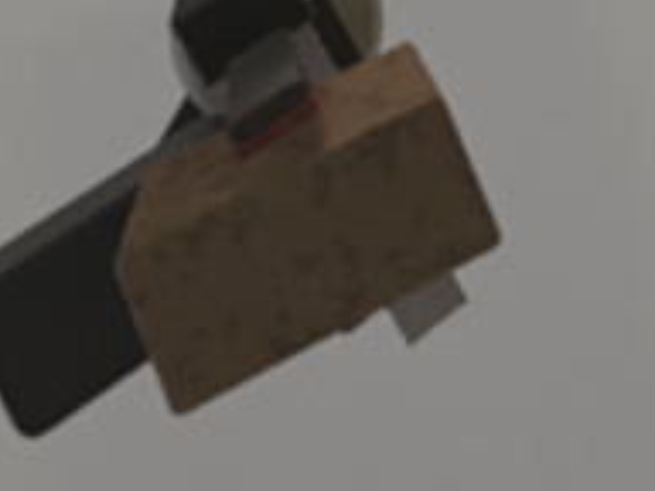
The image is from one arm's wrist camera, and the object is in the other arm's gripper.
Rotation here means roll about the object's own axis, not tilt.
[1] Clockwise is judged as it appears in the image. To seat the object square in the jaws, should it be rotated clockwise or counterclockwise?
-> Counterclockwise
